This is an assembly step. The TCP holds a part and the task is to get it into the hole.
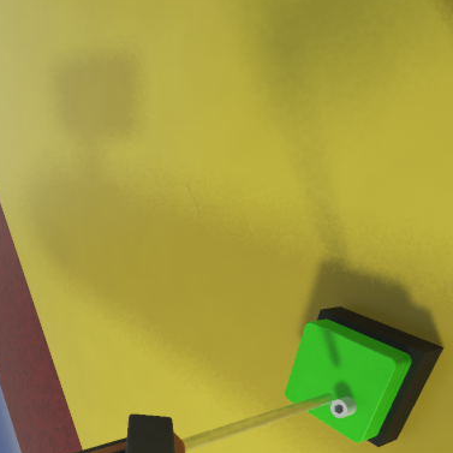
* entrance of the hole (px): (338, 408)
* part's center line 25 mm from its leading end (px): (292, 410)
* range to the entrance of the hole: 20.0 cm
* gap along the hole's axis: 5 mm
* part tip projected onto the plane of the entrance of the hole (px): (338, 395)
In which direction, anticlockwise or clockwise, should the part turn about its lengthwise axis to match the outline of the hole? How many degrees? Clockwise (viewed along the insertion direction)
Can't tell exactly from this view: somewhere between 5 deg clockwise and 27 deg anticlockwise. I'd look again from closer, or from another side.
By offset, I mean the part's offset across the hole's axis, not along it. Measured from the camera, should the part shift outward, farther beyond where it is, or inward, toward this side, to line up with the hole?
Outward
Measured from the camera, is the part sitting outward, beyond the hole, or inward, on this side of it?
Inward
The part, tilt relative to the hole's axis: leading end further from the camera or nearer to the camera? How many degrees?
5 deg further
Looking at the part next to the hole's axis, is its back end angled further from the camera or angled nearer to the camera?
nearer
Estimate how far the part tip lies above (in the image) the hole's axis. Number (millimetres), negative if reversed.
6
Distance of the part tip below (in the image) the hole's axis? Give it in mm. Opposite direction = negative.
-6
